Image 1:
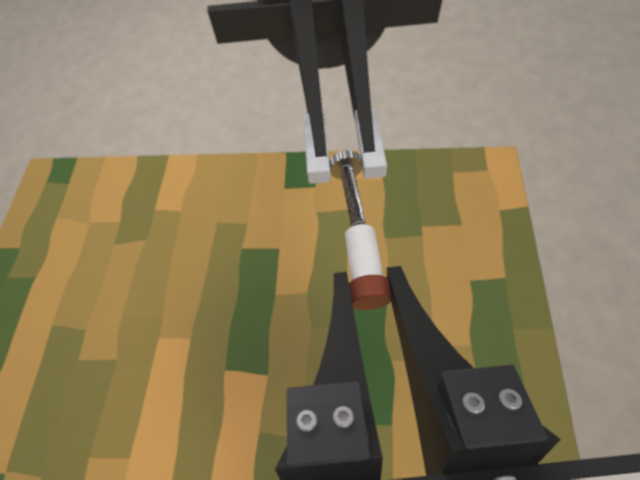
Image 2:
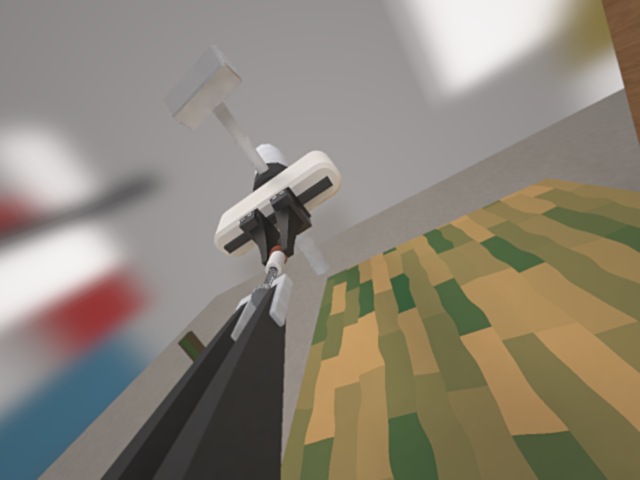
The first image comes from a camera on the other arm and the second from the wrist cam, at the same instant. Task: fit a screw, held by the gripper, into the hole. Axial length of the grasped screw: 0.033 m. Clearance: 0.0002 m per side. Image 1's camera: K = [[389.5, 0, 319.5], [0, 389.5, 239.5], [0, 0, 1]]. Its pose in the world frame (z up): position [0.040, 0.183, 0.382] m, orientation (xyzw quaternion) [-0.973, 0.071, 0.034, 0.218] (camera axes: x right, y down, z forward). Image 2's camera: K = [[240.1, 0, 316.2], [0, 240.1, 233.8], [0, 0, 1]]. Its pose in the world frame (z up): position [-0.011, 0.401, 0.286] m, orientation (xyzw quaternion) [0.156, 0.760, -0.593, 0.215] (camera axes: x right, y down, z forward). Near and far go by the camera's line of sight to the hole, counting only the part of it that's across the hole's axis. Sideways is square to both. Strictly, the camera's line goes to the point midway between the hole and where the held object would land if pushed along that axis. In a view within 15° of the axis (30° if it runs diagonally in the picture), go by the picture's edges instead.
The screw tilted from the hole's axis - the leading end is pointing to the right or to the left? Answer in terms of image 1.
right
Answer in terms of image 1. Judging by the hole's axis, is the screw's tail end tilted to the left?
yes
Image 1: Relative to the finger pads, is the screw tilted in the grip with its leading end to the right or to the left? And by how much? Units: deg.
right, 3.4°
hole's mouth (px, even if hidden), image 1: (359, 231)
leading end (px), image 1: (358, 225)
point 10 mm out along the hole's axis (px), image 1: (356, 210)
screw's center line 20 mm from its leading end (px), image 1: (350, 184)
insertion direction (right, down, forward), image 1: [0.09, 0.87, -0.49]
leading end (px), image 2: (272, 272)
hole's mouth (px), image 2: (273, 270)
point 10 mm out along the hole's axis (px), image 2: (270, 277)
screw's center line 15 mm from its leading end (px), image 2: (269, 283)
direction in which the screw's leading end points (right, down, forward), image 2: [-0.03, -0.30, 0.95]
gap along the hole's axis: 2.7 mm
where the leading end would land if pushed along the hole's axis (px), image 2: (273, 270)
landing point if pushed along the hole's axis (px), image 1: (359, 231)
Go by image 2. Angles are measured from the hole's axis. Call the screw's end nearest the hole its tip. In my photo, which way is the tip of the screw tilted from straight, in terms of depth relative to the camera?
Away from the camera
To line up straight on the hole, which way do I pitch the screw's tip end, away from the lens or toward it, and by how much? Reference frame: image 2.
Toward the lens, 1.7°
